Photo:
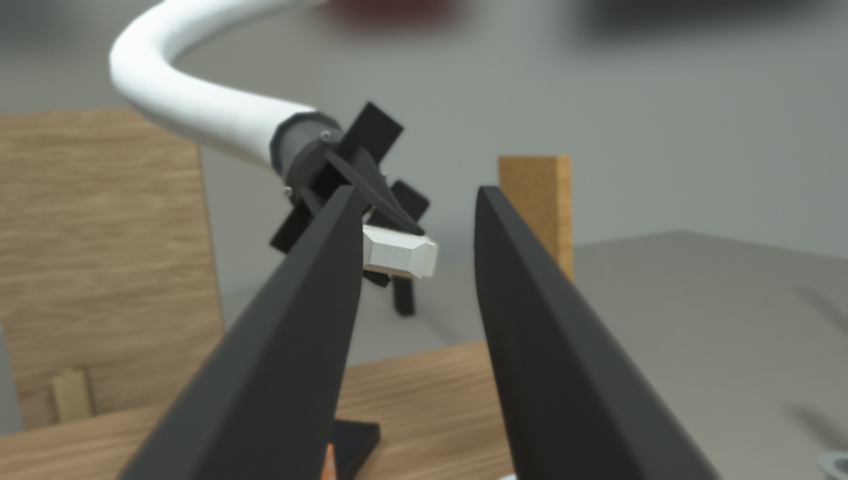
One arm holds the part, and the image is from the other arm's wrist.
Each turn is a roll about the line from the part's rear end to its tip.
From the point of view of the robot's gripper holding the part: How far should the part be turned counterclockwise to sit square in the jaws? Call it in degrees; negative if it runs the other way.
25
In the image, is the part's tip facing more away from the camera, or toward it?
toward
